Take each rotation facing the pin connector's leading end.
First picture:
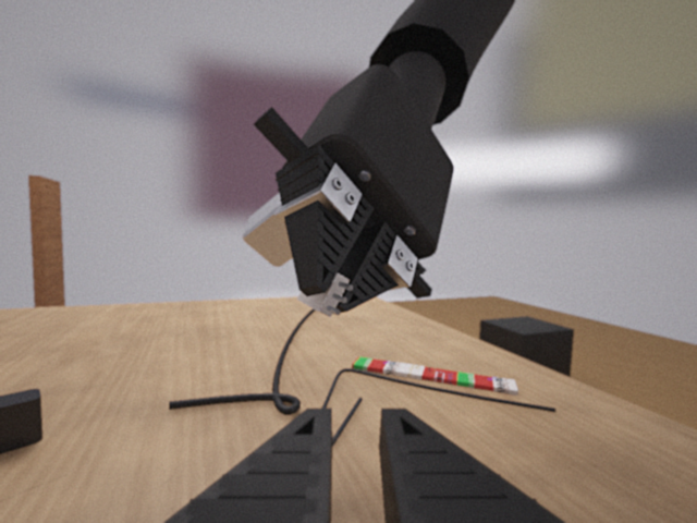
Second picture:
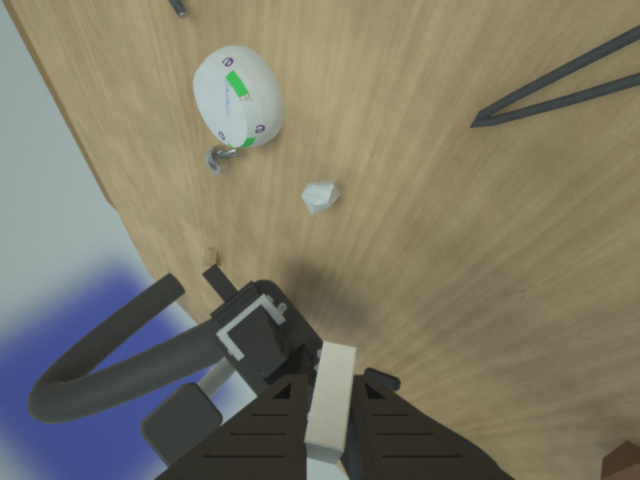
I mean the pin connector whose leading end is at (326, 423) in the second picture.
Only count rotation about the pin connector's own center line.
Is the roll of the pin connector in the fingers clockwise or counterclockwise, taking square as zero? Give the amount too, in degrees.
11.9° counterclockwise
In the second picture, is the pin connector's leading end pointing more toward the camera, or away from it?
Away
